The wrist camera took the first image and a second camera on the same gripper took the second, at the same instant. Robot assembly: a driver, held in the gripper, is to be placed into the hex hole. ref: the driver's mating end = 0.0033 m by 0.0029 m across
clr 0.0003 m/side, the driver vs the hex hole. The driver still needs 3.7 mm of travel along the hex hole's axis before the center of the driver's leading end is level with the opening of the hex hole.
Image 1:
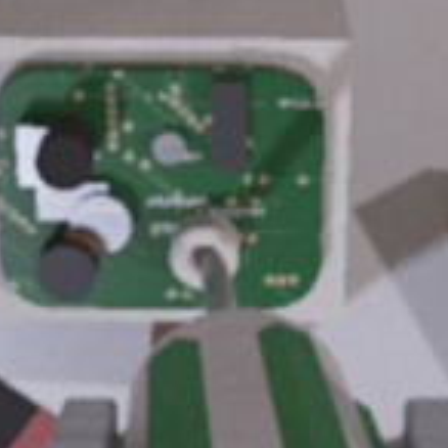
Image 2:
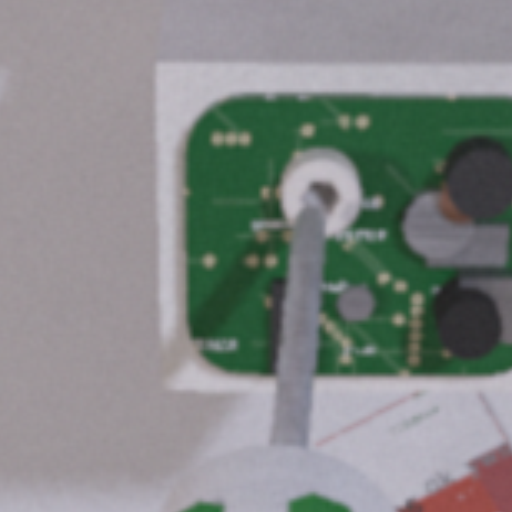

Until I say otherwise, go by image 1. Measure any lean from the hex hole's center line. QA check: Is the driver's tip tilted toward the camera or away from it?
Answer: The tip is tilted 11° away from the camera.
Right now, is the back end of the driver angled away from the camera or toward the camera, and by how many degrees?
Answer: Toward the camera, 11 degrees
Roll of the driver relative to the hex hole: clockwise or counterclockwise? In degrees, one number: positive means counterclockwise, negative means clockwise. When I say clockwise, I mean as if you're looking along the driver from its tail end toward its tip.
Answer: 0
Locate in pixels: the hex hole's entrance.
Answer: x=204, y=259
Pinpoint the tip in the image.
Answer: x=213, y=265
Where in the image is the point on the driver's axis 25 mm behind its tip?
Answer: x=223, y=323
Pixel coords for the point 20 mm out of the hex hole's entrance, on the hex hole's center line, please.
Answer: x=199, y=334
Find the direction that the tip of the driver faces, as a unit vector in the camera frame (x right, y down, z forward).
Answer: [-0.07, -0.33, 0.94]
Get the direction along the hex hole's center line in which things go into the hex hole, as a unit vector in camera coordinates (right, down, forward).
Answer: [0.00, -0.49, 0.87]
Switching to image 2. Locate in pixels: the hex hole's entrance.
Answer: x=321, y=200
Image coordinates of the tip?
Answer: x=310, y=219
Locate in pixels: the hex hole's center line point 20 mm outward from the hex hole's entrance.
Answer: x=328, y=262
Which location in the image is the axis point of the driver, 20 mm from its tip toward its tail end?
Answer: x=300, y=320
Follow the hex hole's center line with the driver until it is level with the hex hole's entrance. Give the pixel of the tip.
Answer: x=309, y=208
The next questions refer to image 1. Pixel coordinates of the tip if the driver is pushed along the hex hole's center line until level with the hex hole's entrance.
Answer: x=214, y=252
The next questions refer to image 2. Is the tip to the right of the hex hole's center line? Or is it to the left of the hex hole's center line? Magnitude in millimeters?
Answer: 1.3 mm left
